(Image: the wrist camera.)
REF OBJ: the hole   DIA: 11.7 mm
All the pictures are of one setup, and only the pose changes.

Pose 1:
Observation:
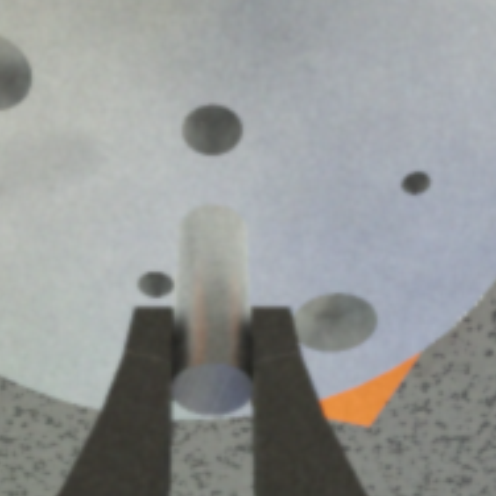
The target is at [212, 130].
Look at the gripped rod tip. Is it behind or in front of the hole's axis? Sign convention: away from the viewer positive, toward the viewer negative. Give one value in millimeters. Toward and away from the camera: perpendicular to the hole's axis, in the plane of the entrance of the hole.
0.0
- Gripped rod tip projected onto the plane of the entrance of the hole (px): [212, 130]

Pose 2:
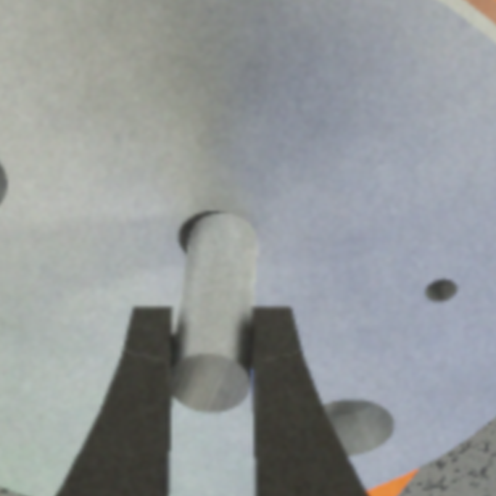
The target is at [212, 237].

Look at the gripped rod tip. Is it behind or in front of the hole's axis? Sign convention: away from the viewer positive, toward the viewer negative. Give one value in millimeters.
0.1
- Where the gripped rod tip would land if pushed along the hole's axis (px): [223, 238]

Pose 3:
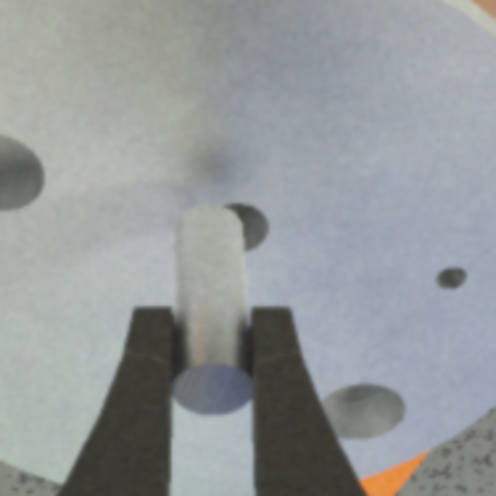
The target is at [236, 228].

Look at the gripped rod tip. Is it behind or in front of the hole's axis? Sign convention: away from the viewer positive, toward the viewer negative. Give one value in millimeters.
-7.0
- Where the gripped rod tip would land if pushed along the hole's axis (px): [208, 198]

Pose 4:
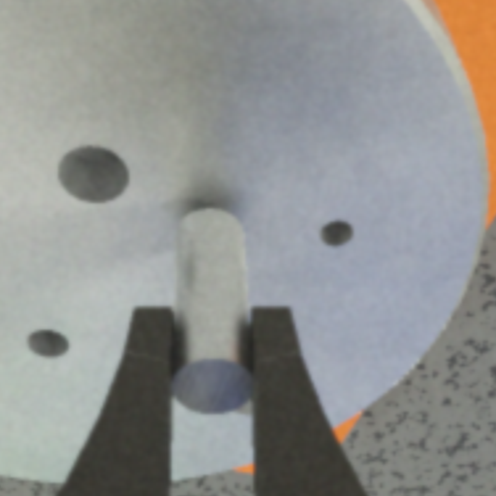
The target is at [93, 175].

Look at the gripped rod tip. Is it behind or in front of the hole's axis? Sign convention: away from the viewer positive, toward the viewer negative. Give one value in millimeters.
7.8
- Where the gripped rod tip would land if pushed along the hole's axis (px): [209, 221]

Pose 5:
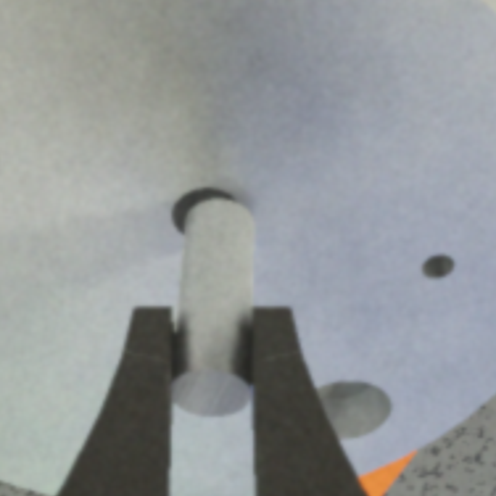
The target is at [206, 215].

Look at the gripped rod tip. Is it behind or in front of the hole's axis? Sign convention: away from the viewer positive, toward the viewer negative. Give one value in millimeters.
0.7
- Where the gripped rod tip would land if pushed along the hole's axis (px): [219, 218]

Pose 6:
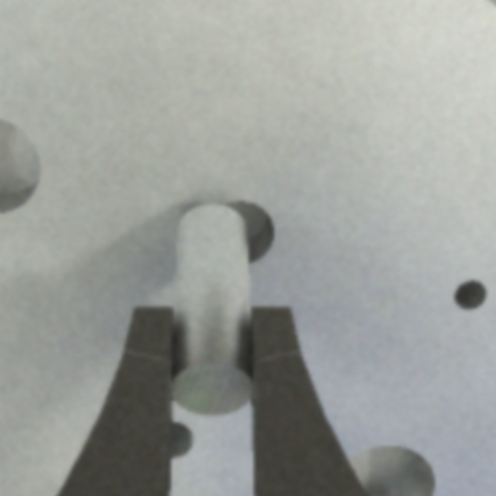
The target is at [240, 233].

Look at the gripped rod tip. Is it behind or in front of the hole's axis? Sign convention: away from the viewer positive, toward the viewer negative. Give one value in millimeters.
-2.0
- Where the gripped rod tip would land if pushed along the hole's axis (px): [211, 226]
